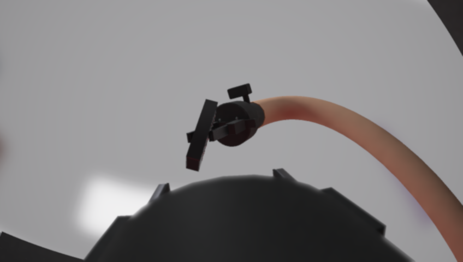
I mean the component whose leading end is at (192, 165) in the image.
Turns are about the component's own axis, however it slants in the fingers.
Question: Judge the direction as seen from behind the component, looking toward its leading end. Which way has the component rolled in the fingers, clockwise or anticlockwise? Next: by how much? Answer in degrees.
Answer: Anticlockwise, 31 degrees
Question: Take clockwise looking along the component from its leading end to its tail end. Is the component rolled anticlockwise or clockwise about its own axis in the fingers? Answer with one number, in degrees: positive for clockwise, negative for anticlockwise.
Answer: 31
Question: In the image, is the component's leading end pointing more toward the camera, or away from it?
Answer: Toward
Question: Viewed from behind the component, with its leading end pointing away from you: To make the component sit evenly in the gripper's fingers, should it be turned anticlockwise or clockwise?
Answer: Clockwise
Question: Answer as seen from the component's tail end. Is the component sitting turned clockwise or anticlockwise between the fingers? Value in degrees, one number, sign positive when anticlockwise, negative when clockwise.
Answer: 31
